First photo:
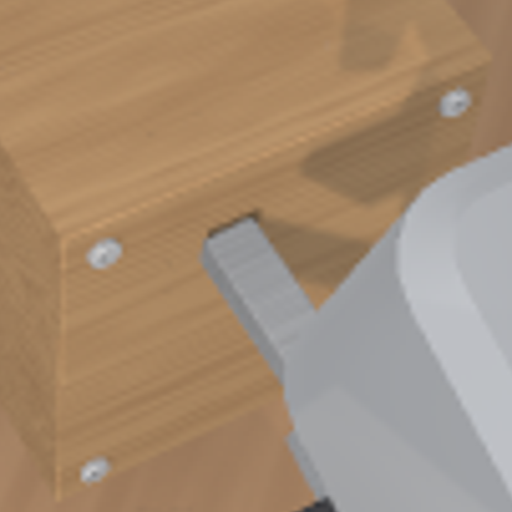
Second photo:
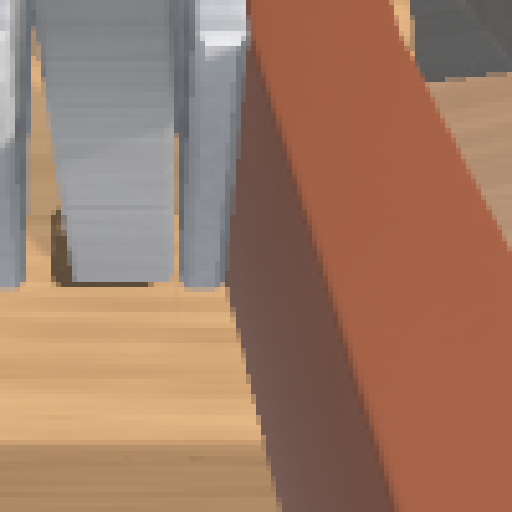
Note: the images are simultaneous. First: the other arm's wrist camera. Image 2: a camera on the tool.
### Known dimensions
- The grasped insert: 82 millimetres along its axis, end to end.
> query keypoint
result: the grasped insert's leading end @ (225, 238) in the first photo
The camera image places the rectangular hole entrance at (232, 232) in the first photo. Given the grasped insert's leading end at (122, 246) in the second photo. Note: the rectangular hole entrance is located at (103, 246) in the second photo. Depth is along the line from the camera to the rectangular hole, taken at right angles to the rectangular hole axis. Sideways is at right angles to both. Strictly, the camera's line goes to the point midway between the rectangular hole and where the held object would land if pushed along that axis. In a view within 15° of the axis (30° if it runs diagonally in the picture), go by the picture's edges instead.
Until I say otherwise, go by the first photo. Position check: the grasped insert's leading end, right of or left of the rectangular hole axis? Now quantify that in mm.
Left, 1 mm

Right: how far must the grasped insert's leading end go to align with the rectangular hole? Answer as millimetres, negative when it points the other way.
1

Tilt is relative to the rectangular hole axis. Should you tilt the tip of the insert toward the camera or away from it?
away

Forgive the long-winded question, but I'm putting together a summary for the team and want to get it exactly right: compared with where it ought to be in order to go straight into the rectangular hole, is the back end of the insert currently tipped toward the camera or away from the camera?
Away

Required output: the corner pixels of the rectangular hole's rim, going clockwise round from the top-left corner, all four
(207, 230), (261, 206), (257, 233), (204, 257)

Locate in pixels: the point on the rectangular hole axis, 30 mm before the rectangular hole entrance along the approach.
(359, 414)

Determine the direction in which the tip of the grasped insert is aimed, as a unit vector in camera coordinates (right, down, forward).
[-0.50, -0.72, 0.49]

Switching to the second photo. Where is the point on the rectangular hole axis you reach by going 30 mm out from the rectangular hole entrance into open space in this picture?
(103, 136)

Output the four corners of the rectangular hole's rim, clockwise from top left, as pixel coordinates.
(51, 207), (155, 207), (156, 285), (50, 285)

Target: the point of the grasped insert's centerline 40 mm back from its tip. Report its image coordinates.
(106, 27)

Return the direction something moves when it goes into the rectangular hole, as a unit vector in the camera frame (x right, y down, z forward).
[0.00, 0.44, 0.90]

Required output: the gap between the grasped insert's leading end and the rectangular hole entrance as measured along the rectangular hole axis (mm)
0 mm

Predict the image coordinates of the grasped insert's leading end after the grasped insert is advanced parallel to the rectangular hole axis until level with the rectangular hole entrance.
(122, 247)

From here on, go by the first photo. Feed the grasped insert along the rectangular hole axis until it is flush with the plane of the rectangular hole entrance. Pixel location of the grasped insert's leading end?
(223, 235)
